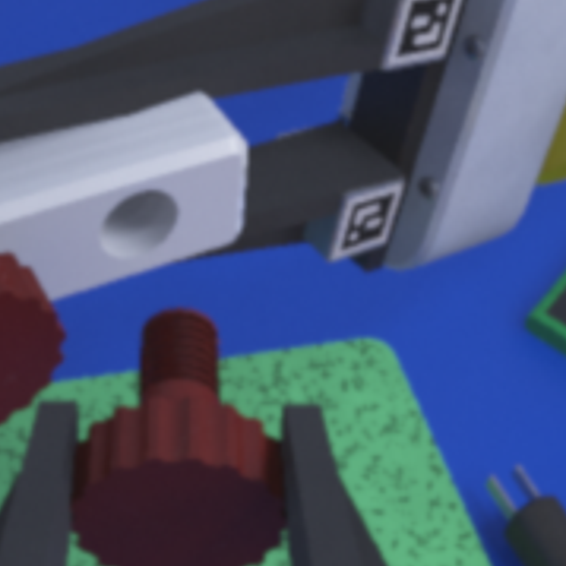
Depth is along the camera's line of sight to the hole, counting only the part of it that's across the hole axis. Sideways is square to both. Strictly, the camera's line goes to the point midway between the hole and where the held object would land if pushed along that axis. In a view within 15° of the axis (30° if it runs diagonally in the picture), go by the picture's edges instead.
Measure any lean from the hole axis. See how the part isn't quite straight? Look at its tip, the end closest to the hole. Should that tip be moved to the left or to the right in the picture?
Left
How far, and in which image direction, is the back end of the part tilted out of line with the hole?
23° to the left
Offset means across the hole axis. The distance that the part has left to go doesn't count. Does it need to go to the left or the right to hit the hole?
right
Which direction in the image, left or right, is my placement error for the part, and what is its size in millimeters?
Left, 4 mm
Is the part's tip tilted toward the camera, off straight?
No.
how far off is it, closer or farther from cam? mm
farther, 4 mm
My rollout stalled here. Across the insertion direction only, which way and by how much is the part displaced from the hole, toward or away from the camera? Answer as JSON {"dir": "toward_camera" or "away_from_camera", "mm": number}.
{"dir": "away_from_camera", "mm": 4}
